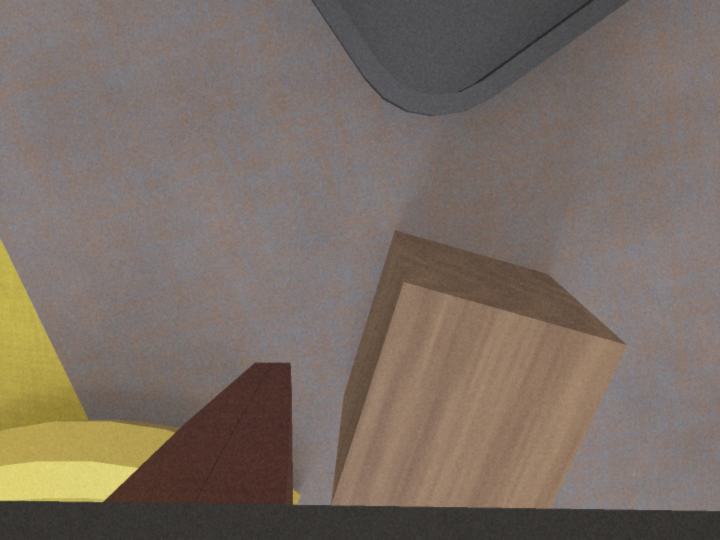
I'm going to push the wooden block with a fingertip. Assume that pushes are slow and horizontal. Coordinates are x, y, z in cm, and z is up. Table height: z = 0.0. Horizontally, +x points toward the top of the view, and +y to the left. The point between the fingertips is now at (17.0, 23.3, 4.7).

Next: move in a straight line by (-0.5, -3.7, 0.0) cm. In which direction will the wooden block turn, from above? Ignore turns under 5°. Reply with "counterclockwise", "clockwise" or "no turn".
no turn

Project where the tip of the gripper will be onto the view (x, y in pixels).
(396, 387)
